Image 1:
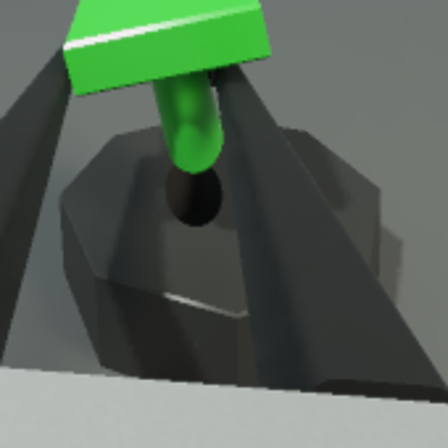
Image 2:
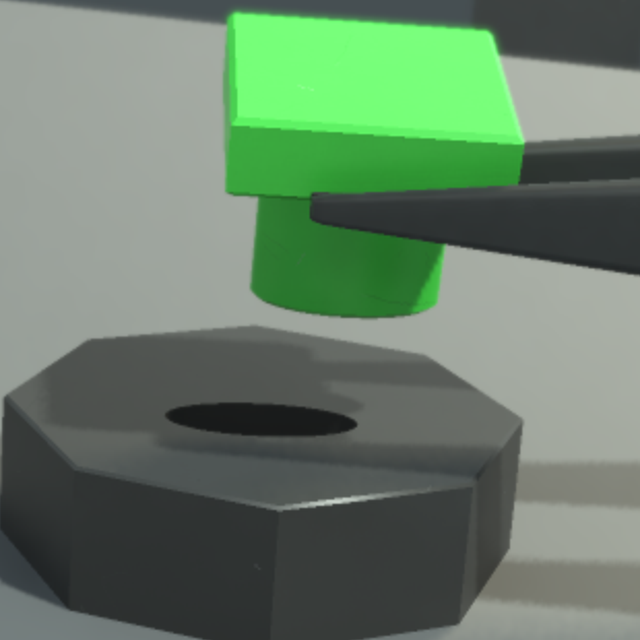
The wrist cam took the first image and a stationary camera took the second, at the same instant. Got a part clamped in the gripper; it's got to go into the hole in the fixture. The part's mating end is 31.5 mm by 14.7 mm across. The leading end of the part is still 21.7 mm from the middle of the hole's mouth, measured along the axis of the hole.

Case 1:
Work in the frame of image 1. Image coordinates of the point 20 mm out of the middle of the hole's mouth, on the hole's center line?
[191, 123]
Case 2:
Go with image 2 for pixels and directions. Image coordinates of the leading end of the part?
[343, 300]
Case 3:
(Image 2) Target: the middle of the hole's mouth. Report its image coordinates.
[261, 419]
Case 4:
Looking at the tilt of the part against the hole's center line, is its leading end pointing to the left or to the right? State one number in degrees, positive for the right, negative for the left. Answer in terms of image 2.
-2
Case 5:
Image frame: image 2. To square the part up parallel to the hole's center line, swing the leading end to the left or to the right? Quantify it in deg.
right, 2 degrees
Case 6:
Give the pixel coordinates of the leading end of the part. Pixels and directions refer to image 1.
[195, 140]
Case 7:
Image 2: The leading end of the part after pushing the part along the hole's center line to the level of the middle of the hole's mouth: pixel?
[333, 421]
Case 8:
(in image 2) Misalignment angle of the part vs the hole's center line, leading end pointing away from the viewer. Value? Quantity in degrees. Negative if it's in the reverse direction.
11
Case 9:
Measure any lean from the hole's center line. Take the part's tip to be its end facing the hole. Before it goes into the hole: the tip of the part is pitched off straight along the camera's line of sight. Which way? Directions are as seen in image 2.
Away from the lens
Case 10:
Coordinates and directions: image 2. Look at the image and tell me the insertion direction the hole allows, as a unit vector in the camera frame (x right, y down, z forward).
[-0.07, 0.94, 0.33]
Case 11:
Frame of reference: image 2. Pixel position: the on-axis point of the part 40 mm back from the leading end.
[368, 77]
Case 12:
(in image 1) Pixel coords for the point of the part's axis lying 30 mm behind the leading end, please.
[169, 33]
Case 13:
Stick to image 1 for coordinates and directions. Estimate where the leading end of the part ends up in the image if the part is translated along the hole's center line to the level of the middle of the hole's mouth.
[197, 216]
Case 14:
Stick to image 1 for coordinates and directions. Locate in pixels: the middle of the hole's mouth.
[193, 189]
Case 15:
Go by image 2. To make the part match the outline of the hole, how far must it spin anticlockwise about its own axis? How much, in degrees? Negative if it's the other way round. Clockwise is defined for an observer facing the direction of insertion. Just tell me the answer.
0
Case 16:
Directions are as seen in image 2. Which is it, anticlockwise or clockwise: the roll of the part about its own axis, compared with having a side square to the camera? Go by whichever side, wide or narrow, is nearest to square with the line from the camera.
anticlockwise
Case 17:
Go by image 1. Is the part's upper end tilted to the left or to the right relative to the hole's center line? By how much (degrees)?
left, 11 degrees
